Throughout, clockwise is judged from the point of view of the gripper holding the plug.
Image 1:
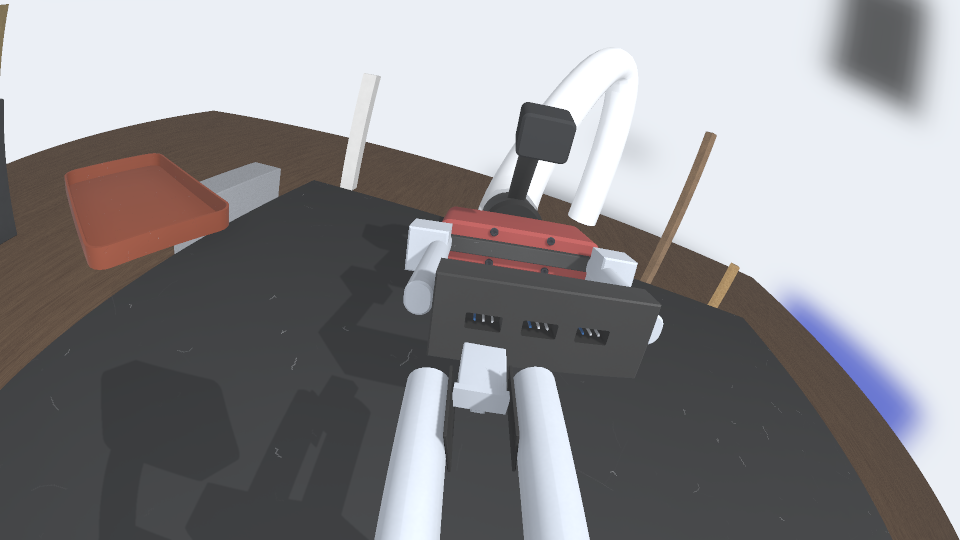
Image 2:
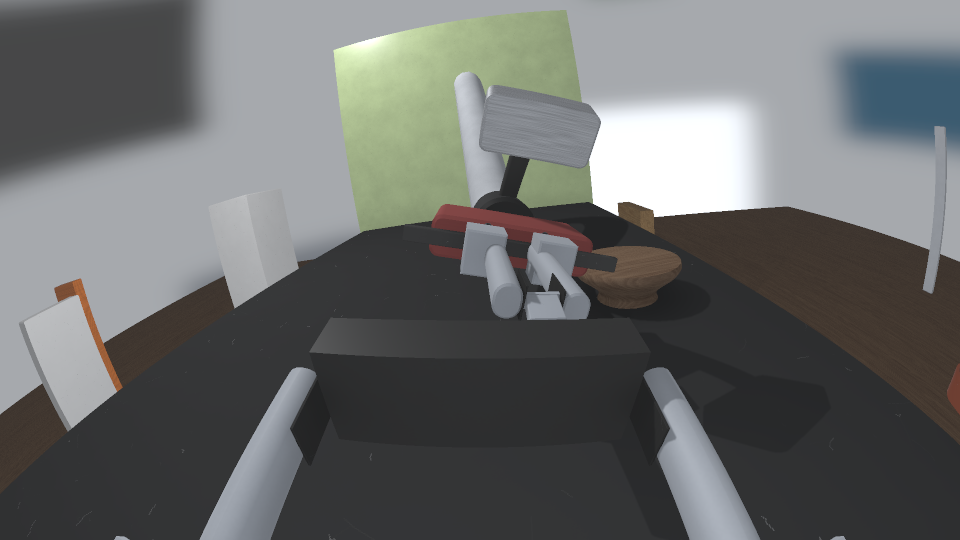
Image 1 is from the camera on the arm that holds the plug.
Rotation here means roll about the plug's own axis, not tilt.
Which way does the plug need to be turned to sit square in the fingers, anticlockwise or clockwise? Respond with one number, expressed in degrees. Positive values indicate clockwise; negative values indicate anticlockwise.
-10.6

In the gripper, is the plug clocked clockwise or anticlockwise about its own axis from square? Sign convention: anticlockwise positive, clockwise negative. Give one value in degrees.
-10.6
